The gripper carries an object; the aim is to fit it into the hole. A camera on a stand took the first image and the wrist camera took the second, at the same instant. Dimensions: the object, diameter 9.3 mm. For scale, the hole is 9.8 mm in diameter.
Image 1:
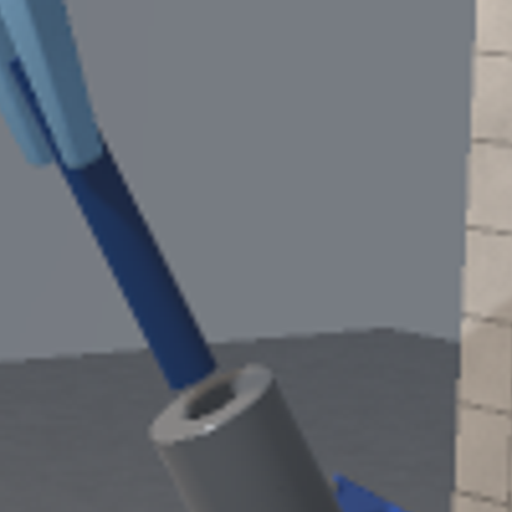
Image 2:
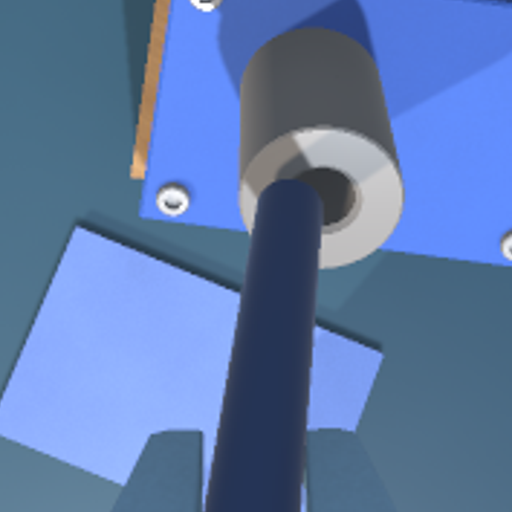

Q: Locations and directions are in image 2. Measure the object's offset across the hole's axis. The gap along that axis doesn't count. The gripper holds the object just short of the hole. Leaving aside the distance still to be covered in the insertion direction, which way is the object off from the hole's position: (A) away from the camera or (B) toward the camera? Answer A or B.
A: B
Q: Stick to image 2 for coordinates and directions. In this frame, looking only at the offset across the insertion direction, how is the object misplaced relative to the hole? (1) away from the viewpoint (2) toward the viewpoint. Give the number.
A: 2
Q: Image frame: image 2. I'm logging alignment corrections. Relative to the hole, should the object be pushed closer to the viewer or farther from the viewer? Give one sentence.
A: It should be pushed farther from the viewer.
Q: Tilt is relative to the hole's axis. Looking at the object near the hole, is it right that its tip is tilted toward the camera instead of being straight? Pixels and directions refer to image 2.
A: No
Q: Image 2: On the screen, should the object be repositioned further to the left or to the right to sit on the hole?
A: It should be repositioned further to the right.
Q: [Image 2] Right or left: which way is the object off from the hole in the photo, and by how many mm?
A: Left, 4.6 mm
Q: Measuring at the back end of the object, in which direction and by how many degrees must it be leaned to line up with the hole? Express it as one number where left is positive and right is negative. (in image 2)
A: -5°
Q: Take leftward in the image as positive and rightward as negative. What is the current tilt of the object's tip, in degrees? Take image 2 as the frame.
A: -5°
